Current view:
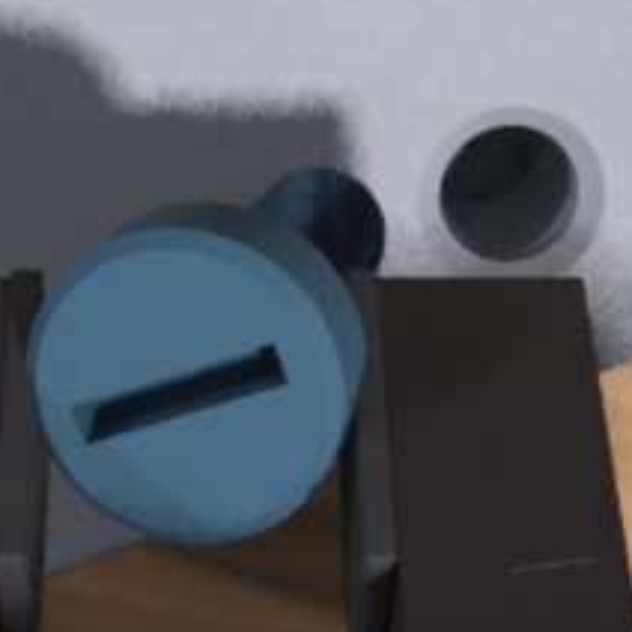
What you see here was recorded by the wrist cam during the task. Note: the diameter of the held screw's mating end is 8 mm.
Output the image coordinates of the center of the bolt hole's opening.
[511, 199]
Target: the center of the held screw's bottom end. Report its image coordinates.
[322, 231]
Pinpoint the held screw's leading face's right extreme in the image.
[387, 235]
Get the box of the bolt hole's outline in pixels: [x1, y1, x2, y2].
[441, 129, 582, 267]
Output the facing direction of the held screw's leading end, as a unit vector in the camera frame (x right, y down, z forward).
[0.27, -0.35, 0.90]
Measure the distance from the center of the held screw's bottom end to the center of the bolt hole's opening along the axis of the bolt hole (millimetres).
6.1 mm
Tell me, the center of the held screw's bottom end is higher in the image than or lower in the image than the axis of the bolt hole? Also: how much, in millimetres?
Lower, 0.4 mm
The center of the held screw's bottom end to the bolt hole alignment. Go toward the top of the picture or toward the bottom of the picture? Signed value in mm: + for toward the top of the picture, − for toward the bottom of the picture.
+0.4
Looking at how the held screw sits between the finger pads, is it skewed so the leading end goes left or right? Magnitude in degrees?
Right, 16 degrees
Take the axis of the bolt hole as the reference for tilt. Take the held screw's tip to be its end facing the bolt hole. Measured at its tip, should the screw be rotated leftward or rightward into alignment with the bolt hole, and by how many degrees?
Leftward, 16°
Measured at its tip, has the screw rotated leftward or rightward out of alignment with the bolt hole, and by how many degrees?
Rightward, 16°
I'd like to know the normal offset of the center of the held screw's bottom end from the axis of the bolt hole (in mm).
11.8 mm
